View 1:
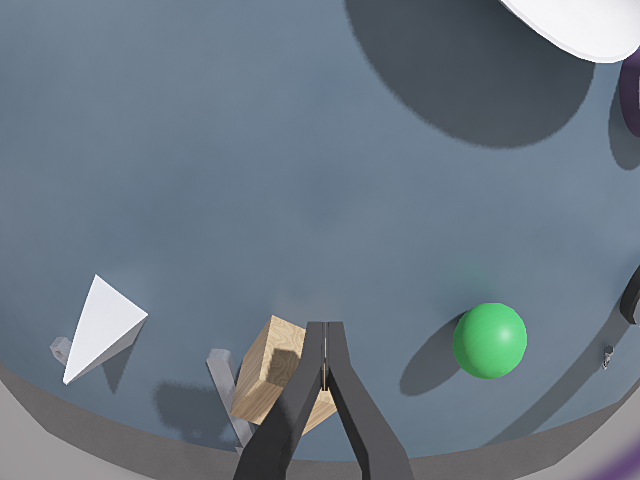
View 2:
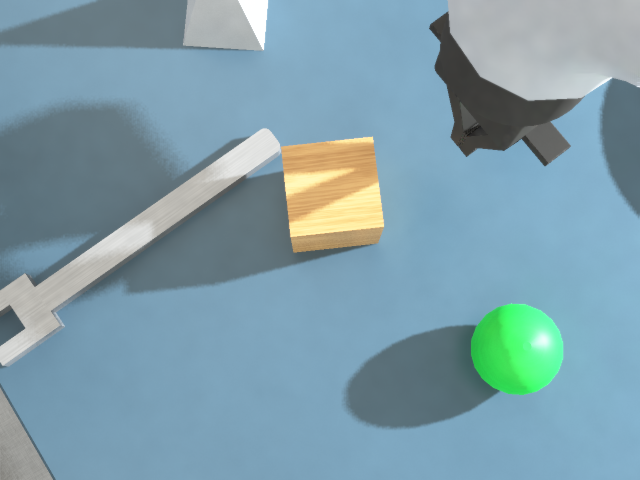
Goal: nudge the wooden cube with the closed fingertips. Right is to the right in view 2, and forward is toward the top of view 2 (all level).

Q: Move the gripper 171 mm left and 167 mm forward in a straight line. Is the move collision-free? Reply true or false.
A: true
